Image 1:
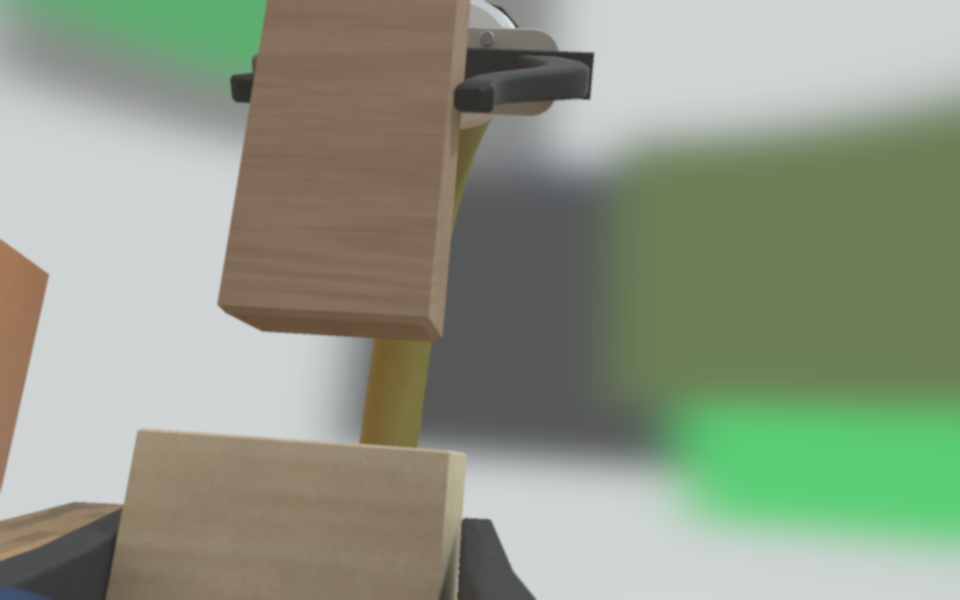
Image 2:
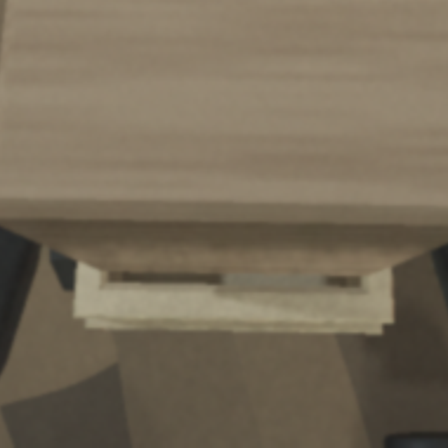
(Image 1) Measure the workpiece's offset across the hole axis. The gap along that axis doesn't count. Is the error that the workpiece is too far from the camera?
Yes
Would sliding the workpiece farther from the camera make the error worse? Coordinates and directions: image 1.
Yes
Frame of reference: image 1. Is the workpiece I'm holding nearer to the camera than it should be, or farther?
It's farther than it should be.
